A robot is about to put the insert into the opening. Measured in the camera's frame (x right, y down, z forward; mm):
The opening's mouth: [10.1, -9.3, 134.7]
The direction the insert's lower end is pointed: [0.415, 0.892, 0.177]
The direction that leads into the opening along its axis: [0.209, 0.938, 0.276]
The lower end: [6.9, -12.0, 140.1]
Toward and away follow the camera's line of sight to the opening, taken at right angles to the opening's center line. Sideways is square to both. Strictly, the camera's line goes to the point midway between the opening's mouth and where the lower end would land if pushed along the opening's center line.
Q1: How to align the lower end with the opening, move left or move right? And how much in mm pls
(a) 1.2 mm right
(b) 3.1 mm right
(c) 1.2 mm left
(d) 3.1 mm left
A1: b
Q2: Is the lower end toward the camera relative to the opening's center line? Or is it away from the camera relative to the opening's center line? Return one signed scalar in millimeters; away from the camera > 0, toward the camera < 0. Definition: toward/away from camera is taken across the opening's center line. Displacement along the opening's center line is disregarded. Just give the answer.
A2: 5.9
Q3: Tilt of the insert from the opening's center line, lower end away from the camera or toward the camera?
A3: toward
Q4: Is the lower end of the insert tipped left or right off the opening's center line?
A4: right
